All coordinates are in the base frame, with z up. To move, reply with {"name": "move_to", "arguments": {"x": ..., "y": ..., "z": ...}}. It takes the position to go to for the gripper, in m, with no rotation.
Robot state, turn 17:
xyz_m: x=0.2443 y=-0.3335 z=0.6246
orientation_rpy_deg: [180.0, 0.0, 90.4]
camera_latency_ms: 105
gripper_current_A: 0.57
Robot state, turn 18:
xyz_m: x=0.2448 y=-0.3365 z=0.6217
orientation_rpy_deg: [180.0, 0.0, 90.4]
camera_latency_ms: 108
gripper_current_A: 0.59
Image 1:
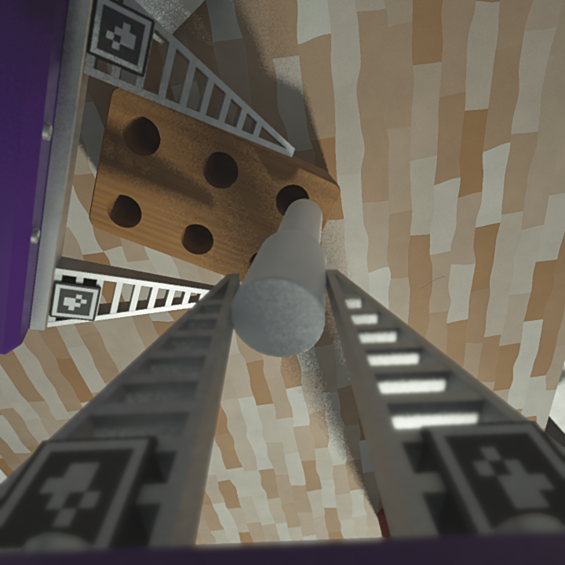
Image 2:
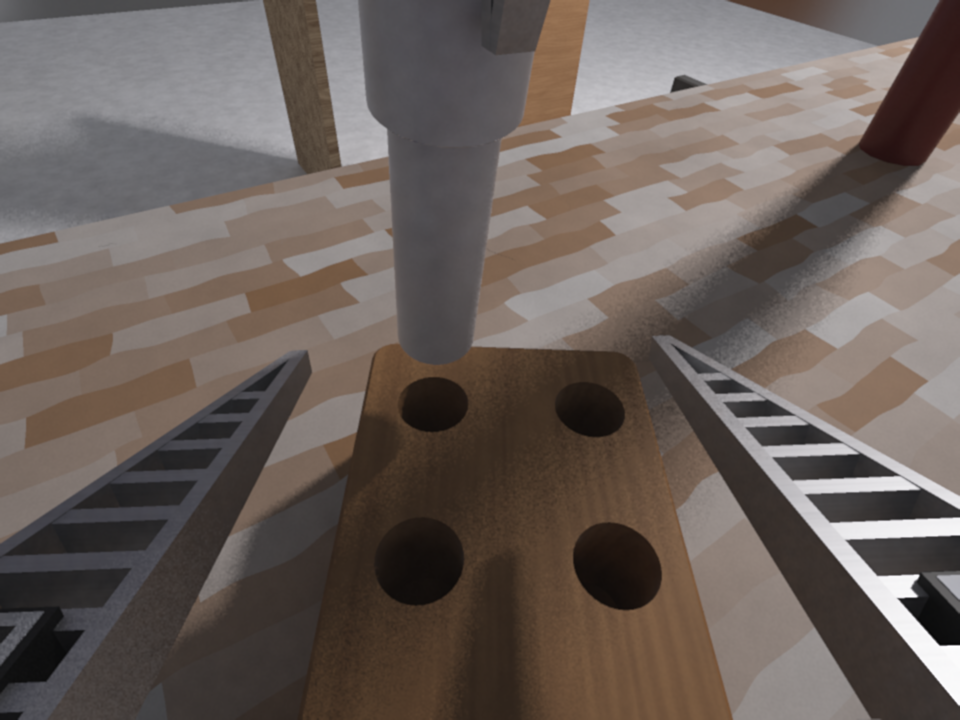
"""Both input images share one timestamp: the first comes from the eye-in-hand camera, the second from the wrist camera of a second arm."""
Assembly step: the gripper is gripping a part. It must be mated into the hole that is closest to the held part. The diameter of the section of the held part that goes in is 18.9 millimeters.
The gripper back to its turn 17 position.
{"name": "move_to", "arguments": {"x": 0.2443, "y": -0.3335, "z": 0.6246}}

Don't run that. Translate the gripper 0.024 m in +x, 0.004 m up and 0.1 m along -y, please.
{"name": "move_to", "arguments": {"x": 0.2688, "y": -0.4365, "z": 0.6257}}

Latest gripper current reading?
0.59 A
